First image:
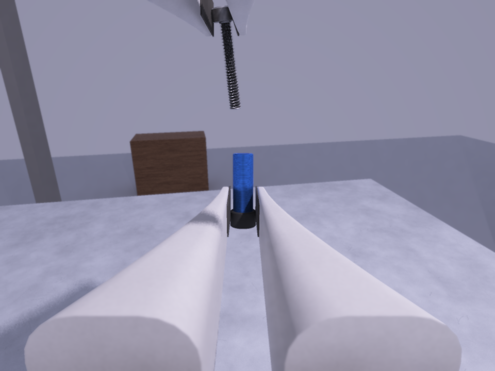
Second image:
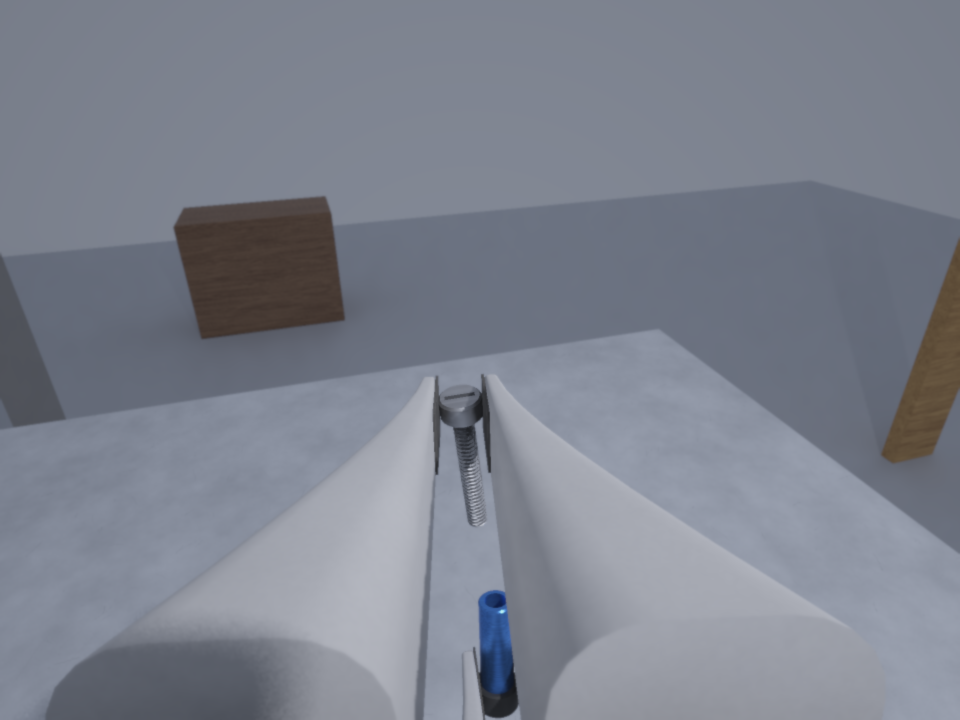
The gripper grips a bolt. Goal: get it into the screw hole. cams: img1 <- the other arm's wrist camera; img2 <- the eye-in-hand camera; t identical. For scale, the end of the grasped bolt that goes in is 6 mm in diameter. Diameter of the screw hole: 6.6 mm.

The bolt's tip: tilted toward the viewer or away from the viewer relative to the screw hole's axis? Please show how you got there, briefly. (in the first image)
If it were straight, the bolt would be seen about 95° from end-on
It's seen about 79° from end-on
Its rear end leans 95 - 79 = 16° toward the viewer, so its tip points away from the viewer
Answer: away
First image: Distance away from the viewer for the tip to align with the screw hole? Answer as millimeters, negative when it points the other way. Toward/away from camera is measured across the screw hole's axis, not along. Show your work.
The first image: tip at [235, 108], screw hole at [243, 153]
The second image: tip at [477, 520], screw hole at [495, 600]
Let g be the gap along the axis, d the offset away from the first image's camera, and s the offset to the right in the first image
s ≈ -3.7 mm
In the first image it looks 22.8 mm out along the axis: 1.0 g + 0.05 d = 22.8
In the second image it looks 22.0 mm out along the axis: 0.79 g + 0.61 d + 0.09 s = 22.0
Solving: g = 22.4 mm, d = 7.6 mm
Answer: -7.6
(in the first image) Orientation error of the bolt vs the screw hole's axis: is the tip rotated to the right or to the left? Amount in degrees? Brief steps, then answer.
Tip at [235, 108]
30 mm back along its center line: [227, 44]
If it were straight, that would be at [235, 46]
The difference has a component of 7.0 px to the left
At about 2.07 px/mm, that's 7.0 / 2.07 = 3.4 mm
Its rear end leans asin(3.4 / 30) = 7° that way, so its tip points to the right
Answer: right, 7°
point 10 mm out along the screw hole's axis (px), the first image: [243, 133]
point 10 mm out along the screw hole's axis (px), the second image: [494, 571]
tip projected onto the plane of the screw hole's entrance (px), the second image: [479, 585]
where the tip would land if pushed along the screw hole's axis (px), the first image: [235, 152]
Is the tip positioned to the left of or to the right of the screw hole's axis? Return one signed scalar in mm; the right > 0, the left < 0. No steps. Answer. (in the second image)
-4.7
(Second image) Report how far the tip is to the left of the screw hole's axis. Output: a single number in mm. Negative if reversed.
+4.7
